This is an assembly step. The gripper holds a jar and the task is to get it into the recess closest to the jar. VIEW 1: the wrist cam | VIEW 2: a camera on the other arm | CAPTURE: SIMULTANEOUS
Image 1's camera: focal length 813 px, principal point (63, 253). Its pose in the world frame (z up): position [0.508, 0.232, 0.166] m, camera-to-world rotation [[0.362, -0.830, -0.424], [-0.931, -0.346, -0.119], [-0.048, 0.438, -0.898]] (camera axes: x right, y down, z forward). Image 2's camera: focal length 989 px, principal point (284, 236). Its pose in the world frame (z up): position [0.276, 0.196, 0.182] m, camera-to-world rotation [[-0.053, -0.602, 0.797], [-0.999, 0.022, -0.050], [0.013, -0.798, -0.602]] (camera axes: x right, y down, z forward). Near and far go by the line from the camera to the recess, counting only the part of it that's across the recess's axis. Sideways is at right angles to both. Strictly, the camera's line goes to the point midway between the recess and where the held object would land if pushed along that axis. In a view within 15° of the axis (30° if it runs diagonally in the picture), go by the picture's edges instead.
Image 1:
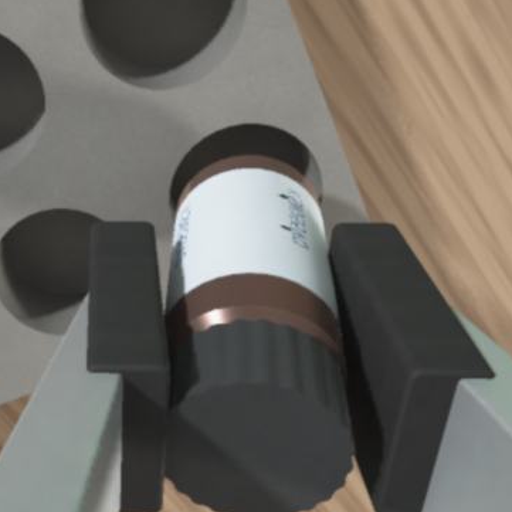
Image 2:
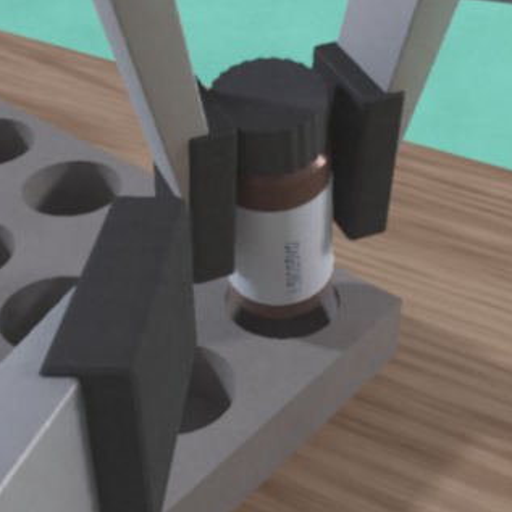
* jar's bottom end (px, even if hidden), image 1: (247, 212)
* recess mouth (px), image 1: (245, 196)
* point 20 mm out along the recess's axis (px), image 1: (263, 241)
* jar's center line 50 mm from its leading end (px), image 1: (251, 401)
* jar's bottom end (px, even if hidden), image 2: (281, 282)
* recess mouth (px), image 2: (282, 300)
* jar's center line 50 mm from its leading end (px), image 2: (269, 129)
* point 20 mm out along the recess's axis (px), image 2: (283, 236)
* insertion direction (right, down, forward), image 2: [-0.01, 0.80, 0.60]
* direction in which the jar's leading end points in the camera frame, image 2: [0.05, 0.68, 0.73]
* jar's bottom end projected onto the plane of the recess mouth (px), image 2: (281, 302)
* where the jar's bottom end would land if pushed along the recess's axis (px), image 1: (241, 199)
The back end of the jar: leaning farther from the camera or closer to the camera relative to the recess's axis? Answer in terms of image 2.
closer
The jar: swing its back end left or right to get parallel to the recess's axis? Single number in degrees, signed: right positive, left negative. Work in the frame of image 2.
3
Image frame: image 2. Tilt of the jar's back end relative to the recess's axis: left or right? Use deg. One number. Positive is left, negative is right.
3
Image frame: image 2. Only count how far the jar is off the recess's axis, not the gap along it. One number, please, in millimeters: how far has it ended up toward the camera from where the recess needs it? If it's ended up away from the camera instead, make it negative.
+0.8 mm
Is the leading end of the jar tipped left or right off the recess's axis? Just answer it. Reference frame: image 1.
right
